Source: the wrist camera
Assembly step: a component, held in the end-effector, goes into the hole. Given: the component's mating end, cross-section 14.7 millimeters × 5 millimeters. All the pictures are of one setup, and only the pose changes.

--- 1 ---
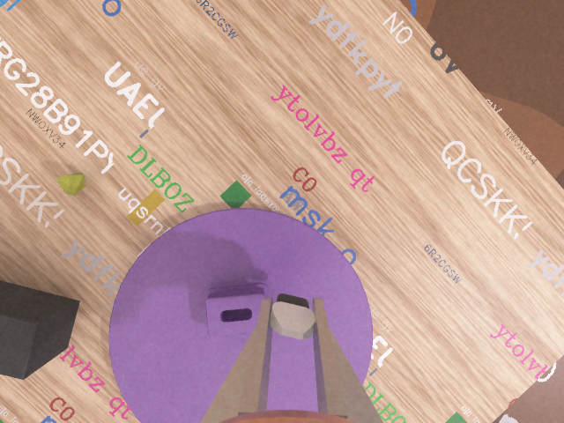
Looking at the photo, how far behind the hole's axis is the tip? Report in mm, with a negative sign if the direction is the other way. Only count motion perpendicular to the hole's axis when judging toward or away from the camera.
-11.5
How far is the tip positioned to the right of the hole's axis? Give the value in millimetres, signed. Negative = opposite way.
26.4
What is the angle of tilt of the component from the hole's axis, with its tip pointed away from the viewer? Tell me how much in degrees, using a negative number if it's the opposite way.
3
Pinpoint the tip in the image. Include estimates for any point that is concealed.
x=292, y=300
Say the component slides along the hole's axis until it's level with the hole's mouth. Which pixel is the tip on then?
x=291, y=295

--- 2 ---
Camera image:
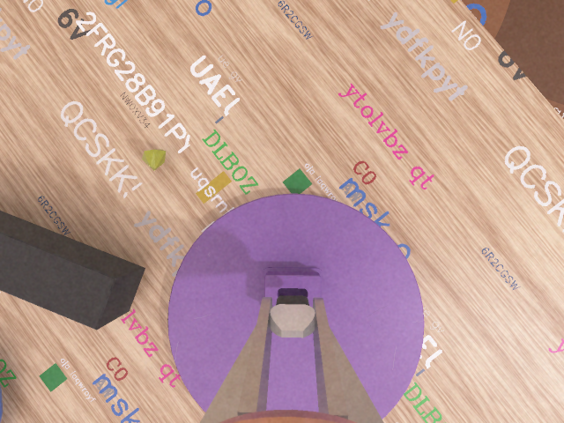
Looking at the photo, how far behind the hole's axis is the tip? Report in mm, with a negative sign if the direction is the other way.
0.0
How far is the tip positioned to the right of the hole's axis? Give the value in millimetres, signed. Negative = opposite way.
0.0
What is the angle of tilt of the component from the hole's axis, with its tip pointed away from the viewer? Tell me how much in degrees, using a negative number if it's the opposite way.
0
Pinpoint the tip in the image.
x=292, y=300
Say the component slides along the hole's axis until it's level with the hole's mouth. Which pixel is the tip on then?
x=292, y=294

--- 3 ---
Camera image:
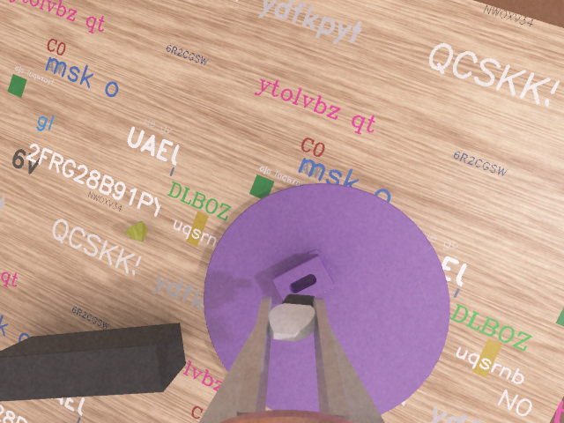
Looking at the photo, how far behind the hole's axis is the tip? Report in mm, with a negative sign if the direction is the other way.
1.6
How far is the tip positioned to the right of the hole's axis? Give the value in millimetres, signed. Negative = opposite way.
0.8
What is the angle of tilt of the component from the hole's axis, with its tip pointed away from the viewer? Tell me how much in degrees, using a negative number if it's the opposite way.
-1
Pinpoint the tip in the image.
x=301, y=299
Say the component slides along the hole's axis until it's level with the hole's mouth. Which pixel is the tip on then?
x=303, y=286

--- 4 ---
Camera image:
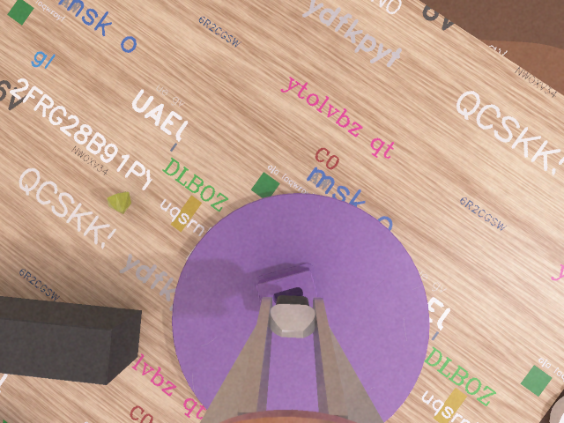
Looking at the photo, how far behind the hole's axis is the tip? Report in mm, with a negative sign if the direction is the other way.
-0.7
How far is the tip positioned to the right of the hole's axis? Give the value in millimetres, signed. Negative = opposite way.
2.3
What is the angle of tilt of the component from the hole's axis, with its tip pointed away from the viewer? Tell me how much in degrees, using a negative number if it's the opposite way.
0
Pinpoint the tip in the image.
x=292, y=300
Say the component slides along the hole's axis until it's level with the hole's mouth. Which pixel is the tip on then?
x=292, y=294

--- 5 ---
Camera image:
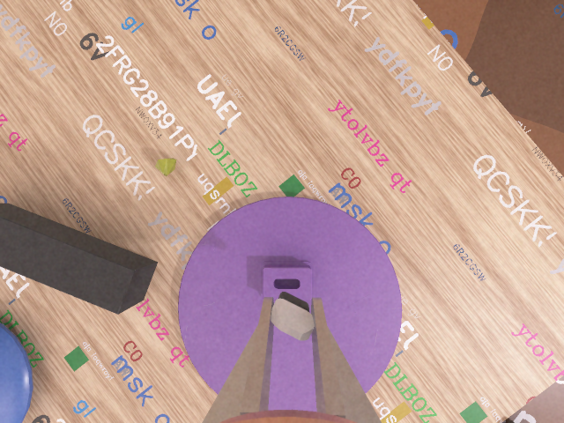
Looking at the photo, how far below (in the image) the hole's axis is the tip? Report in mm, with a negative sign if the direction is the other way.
0.1
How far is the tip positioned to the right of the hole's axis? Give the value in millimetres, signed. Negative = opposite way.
3.9
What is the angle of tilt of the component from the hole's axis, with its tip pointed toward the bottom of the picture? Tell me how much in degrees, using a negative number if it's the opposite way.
1
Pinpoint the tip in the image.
x=293, y=301
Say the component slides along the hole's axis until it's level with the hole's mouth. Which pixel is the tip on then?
x=293, y=284
